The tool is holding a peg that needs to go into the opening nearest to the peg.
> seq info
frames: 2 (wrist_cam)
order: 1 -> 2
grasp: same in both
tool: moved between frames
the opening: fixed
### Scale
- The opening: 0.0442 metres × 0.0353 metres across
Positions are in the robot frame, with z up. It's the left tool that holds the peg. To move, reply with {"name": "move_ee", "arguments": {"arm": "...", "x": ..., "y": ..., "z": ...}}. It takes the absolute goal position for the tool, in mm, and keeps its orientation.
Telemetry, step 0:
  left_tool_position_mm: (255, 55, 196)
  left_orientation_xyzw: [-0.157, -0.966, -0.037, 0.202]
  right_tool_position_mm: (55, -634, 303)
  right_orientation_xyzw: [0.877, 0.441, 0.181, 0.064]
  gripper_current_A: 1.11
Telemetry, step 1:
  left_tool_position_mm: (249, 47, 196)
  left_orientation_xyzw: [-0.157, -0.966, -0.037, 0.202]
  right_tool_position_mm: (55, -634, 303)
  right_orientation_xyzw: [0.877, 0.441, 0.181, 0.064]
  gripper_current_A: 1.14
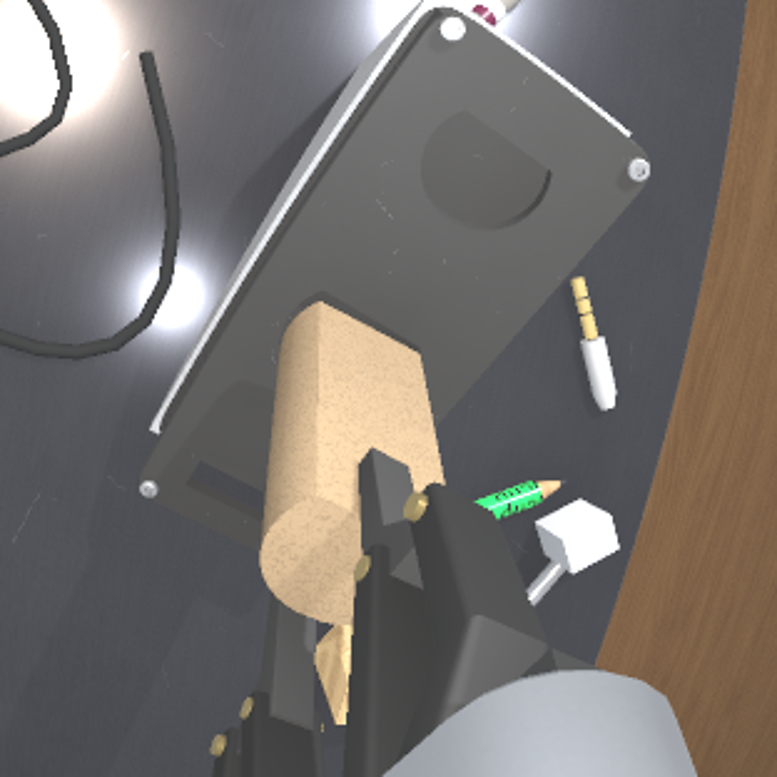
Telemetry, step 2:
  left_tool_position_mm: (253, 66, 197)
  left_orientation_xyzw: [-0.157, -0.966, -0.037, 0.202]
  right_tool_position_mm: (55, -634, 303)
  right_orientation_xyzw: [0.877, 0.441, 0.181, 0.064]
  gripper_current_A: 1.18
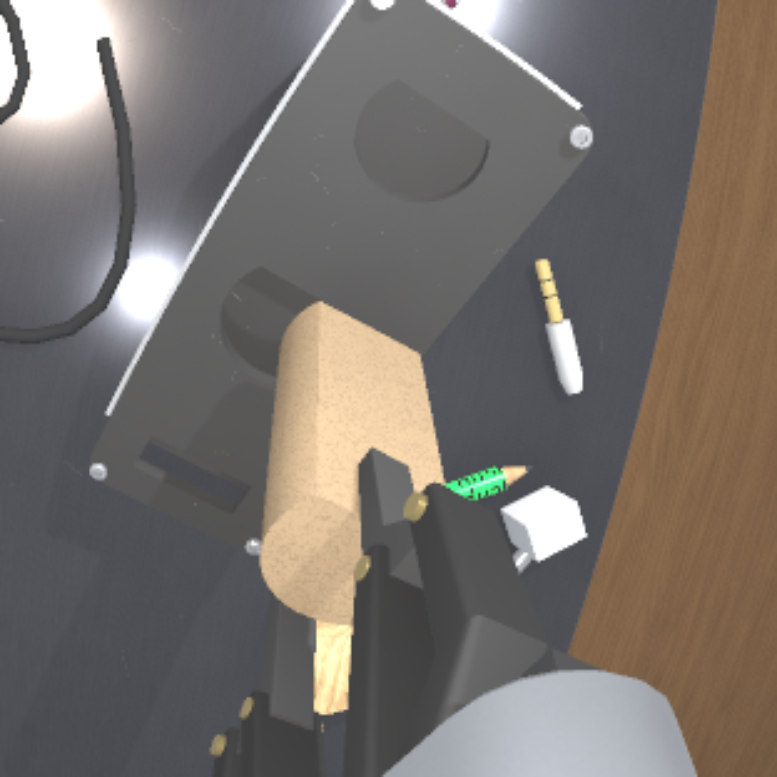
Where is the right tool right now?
(55, -634, 303)
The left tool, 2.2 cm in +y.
{"name": "move_ee", "arguments": {"arm": "left", "x": 253, "y": 88, "z": 197}}
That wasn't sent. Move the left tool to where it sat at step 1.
{"name": "move_ee", "arguments": {"arm": "left", "x": 249, "y": 47, "z": 196}}
